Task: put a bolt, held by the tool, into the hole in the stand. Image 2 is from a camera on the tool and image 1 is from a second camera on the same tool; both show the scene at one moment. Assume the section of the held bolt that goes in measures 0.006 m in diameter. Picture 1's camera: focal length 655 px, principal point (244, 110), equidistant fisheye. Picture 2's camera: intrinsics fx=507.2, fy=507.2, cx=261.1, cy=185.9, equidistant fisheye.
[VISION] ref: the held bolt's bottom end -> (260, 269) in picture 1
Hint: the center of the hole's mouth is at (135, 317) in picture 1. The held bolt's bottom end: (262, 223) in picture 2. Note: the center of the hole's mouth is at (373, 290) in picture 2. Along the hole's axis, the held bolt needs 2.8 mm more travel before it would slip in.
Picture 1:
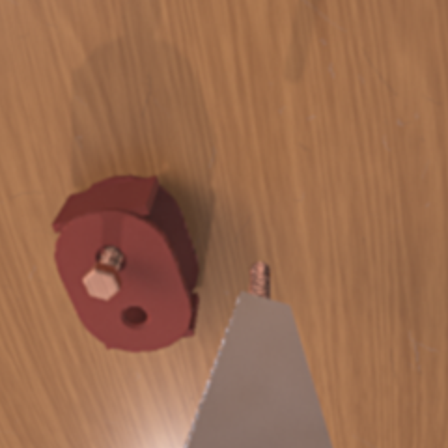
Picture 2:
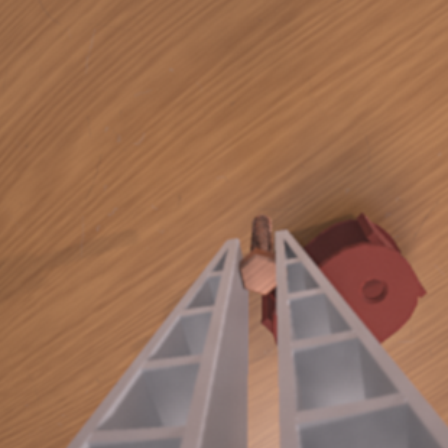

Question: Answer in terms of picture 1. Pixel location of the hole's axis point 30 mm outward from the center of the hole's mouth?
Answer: (117, 380)
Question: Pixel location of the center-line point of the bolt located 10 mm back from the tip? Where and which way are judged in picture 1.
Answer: (260, 289)
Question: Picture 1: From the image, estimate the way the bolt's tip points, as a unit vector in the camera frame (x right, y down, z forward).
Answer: [0.03, -0.32, 0.95]
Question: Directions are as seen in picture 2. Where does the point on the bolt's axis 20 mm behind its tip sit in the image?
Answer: (261, 247)
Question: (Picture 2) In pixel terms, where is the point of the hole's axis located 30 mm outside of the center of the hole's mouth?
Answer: (394, 338)
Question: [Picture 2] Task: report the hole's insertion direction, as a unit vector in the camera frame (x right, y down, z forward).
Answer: [0.01, -0.25, 0.97]
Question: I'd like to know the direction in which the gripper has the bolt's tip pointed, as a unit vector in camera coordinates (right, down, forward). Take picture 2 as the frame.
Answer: [0.01, -0.25, 0.97]
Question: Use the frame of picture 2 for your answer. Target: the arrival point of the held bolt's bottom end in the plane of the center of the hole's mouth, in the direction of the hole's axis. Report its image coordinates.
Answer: (262, 220)
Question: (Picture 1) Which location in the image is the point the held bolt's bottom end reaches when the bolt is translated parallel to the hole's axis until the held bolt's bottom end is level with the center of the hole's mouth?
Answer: (260, 264)
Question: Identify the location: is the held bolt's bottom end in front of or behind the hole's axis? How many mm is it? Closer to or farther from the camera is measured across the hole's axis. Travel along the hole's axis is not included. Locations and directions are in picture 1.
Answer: In front, 27.2 mm
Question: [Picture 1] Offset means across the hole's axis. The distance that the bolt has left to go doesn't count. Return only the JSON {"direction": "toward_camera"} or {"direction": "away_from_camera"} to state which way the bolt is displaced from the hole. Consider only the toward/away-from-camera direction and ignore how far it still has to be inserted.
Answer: {"direction": "toward_camera"}
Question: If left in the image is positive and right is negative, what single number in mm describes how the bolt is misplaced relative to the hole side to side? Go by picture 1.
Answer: -34.7 mm
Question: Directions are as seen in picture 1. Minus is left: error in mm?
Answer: 34.7 mm
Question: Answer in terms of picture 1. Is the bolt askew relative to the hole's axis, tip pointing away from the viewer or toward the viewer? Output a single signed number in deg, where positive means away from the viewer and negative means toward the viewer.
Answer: 0
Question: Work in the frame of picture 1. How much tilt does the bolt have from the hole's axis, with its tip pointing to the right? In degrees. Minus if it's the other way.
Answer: 0
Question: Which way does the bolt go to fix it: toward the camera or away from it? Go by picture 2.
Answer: Away from the camera, 33.3 mm.
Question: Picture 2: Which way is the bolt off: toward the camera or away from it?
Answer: Toward the camera, 33.3 mm.
